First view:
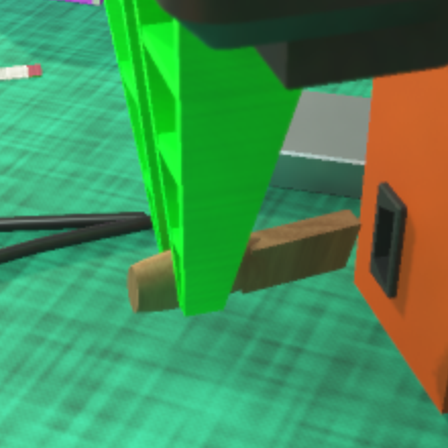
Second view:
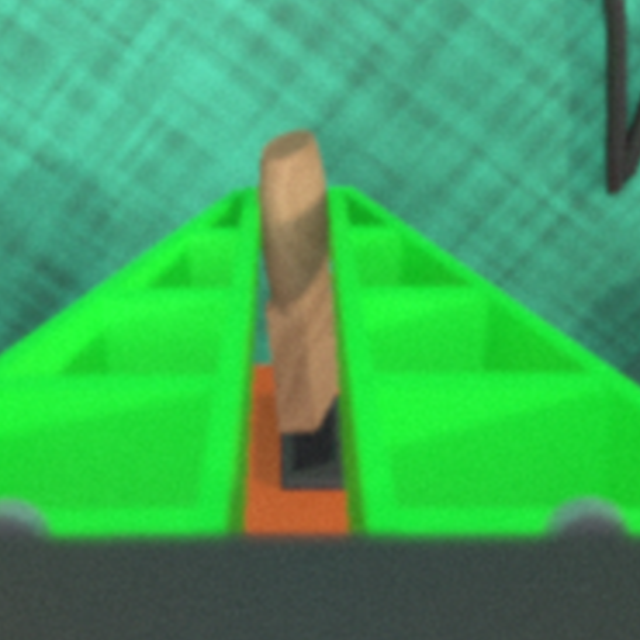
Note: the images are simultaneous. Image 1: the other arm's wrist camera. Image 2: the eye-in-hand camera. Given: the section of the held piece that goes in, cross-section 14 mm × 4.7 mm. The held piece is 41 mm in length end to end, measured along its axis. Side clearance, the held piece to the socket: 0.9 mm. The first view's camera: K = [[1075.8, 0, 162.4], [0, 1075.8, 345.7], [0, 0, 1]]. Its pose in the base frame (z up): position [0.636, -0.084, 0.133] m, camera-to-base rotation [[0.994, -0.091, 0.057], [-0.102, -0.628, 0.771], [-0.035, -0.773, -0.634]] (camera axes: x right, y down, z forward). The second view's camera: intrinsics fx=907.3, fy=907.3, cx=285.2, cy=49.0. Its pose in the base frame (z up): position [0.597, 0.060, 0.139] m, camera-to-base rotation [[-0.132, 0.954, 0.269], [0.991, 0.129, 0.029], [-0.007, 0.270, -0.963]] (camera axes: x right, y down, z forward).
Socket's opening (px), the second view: (313, 433)
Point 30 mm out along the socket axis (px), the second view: (313, 256)

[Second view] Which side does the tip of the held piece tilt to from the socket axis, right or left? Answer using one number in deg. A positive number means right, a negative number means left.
+4.8

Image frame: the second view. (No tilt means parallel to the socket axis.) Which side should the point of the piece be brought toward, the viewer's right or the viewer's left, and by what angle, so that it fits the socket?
The viewer's left, 4.8°

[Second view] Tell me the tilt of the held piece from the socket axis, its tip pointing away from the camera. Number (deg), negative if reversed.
-1.4
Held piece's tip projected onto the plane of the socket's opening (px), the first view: (384, 229)
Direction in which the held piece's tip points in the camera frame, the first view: [0.95, -0.25, 0.21]
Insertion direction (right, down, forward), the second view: [0.01, 0.96, 0.27]
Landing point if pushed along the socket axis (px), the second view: (312, 446)
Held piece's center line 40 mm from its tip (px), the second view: (288, 151)
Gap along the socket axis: 6.9 mm
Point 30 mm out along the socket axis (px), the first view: (225, 269)

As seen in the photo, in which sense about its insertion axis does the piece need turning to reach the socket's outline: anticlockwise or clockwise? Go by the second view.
anticlockwise

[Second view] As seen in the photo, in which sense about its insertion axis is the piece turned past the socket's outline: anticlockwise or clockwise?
clockwise
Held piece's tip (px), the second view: (312, 406)
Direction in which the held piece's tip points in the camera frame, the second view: [0.09, 0.97, 0.24]
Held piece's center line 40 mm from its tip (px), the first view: (138, 288)
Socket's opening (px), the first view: (383, 241)
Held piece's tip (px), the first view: (348, 236)

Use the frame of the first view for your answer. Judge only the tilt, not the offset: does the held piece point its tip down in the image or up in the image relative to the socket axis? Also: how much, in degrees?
Up, 4.0°

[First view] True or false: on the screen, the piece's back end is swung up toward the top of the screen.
False
